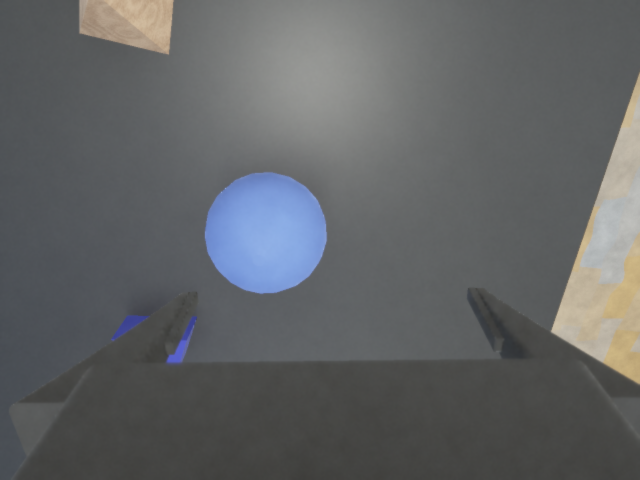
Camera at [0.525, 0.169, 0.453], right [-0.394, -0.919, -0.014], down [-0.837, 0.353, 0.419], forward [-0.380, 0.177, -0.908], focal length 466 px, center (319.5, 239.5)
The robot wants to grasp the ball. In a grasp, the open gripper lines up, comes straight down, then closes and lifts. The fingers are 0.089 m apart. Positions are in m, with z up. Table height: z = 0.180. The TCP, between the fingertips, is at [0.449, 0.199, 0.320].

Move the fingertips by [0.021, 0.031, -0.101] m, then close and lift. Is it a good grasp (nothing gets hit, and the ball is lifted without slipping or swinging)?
No

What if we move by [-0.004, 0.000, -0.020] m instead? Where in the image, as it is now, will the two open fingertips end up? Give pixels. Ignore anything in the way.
[216, 277] and [455, 273]

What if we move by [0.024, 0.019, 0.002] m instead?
[106, 259] and [388, 254]
